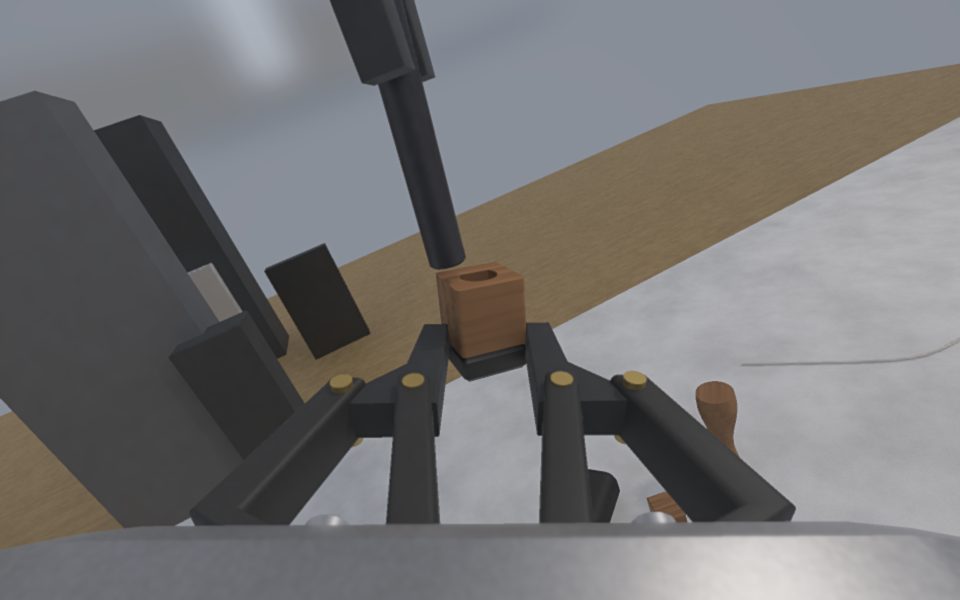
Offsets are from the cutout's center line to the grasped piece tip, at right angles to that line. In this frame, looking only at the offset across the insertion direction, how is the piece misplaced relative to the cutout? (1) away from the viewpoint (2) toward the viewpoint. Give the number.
2

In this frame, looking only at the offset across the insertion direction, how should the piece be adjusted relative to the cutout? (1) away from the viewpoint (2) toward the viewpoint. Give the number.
1

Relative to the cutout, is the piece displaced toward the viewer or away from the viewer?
Toward the viewer

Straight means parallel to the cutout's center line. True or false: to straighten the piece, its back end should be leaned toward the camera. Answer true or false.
false

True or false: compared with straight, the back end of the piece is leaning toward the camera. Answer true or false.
true

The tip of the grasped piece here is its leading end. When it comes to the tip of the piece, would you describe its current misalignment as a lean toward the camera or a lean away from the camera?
Away

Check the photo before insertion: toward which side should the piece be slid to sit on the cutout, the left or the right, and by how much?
The right, 7.4 mm

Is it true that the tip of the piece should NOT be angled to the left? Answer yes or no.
no

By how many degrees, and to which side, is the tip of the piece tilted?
8.8° to the right
